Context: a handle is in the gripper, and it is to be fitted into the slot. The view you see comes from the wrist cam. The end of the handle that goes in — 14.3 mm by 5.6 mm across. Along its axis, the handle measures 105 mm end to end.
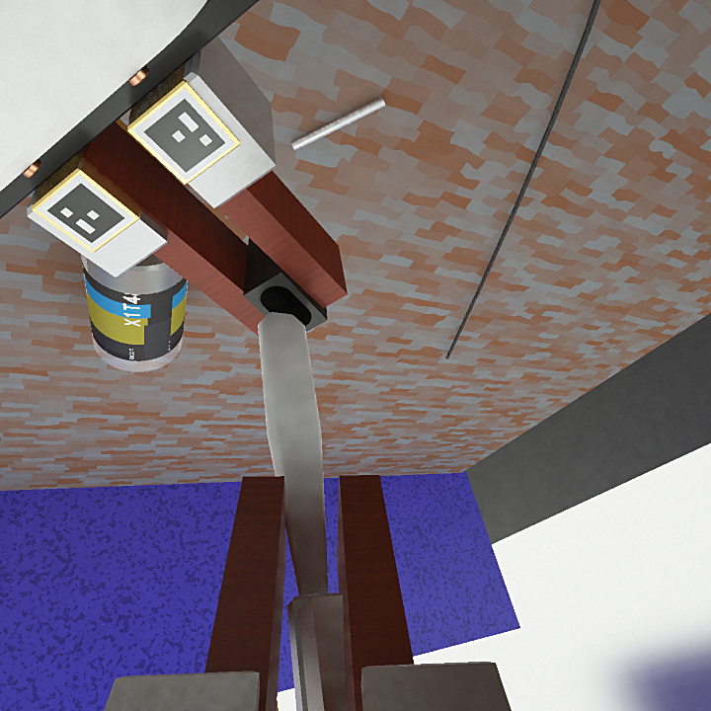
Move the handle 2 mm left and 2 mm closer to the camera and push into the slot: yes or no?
No. That move goes the wrong way. Swing the handle's rear end 6° left and 7° closer to the camera, pivoting on its leading end. Turn it 37° clockwise, as seen from its rear end. Move the handle 2 mm right and 2 mm closer to the camera. Then push it straight in.
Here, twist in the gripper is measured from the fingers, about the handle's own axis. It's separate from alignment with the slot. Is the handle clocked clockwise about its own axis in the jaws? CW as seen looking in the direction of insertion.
Yes
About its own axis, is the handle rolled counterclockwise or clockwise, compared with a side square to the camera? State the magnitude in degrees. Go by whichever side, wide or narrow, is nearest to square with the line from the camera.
19° clockwise
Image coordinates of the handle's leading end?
(280, 316)
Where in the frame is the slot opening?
(286, 308)
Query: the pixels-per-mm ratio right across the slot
3.3
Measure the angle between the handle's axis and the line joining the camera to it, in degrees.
49
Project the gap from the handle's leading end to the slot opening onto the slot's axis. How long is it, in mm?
2 mm
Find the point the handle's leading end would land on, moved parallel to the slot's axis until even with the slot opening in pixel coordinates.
(280, 312)
